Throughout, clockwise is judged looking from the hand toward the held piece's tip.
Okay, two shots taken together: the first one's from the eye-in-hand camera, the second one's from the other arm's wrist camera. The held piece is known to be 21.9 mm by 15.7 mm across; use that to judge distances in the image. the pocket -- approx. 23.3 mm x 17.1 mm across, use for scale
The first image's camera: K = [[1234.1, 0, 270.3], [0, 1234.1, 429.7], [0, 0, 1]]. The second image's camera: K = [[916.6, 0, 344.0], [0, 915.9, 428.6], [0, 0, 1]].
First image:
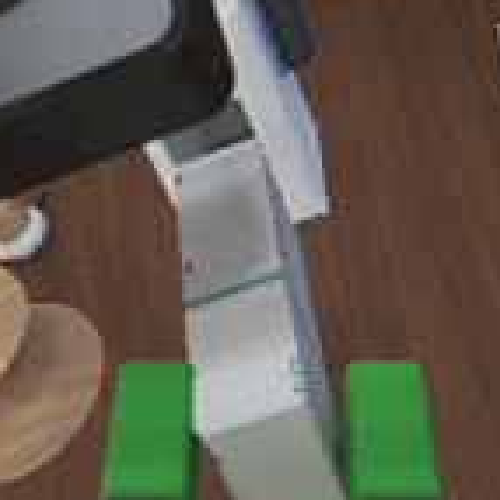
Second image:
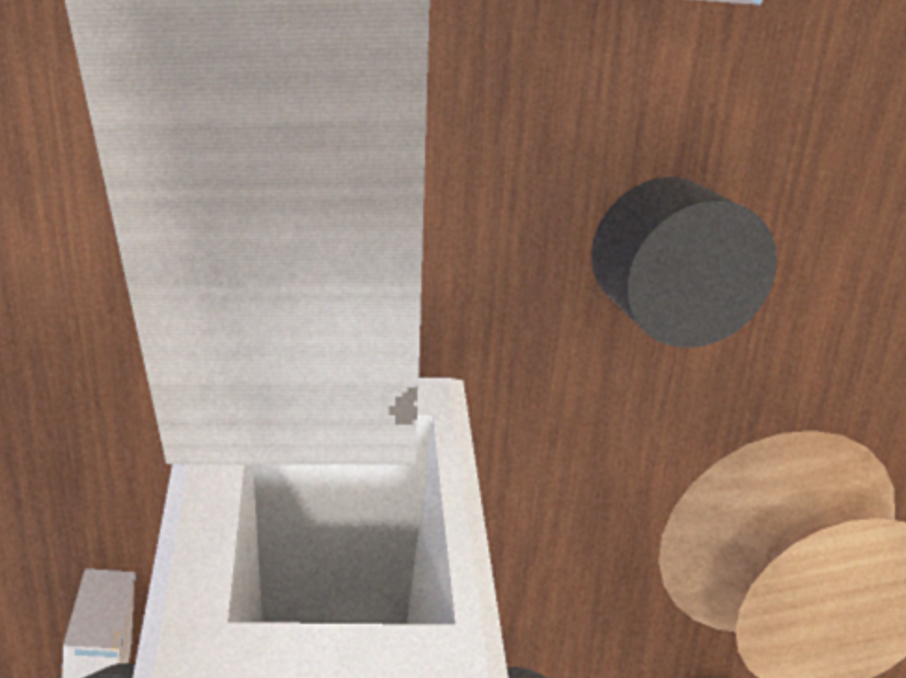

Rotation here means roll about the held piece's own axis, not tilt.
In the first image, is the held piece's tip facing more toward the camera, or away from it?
Away

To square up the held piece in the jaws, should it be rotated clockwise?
Yes

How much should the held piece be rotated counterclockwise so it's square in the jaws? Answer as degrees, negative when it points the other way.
-19
